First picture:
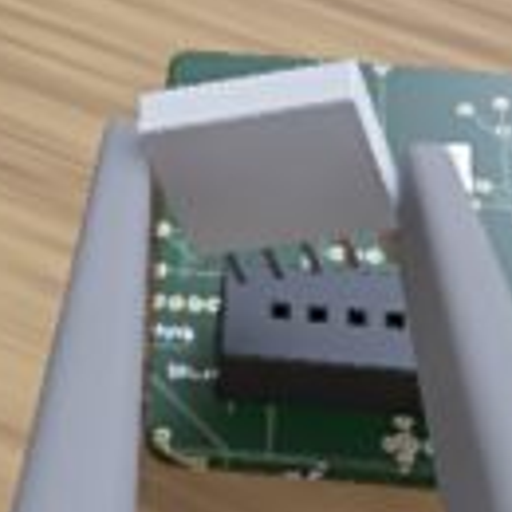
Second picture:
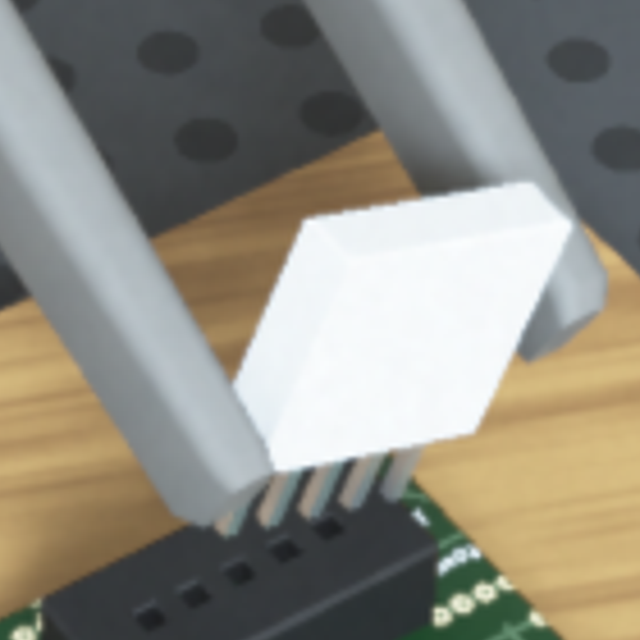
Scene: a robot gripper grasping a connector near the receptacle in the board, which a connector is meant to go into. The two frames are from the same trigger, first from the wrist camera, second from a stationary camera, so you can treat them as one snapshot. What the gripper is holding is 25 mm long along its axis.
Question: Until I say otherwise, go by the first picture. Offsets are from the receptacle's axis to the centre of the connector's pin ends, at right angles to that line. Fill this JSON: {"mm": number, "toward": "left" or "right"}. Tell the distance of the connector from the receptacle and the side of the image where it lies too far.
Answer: {"mm": 4.4, "toward": "left"}
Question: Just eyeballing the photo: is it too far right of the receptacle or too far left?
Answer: It's too far left.
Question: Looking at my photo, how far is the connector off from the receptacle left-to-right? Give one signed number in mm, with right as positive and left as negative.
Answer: -4.4 mm
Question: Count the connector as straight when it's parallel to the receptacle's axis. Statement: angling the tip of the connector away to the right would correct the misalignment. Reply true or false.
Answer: false
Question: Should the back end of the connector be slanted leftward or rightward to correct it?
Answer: It should be slanted rightward.
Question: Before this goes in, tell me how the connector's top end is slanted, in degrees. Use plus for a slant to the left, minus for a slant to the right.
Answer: +20.9°
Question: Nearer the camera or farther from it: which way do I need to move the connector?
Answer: Nearer the camera.
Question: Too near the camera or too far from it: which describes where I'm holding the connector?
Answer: Too far from it.
